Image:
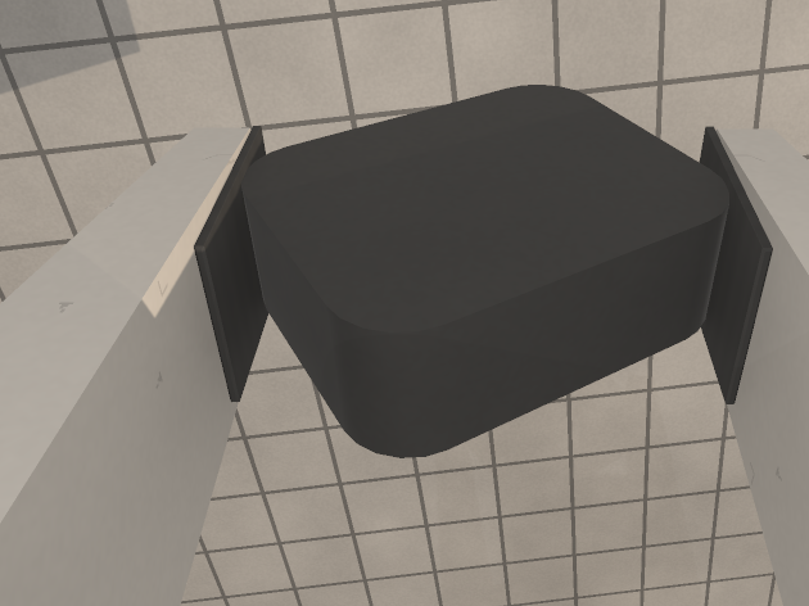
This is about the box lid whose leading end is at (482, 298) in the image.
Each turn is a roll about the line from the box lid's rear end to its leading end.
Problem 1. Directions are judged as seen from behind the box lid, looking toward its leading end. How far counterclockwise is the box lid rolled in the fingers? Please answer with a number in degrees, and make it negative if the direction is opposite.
32
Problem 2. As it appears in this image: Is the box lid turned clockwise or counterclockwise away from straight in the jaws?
counterclockwise
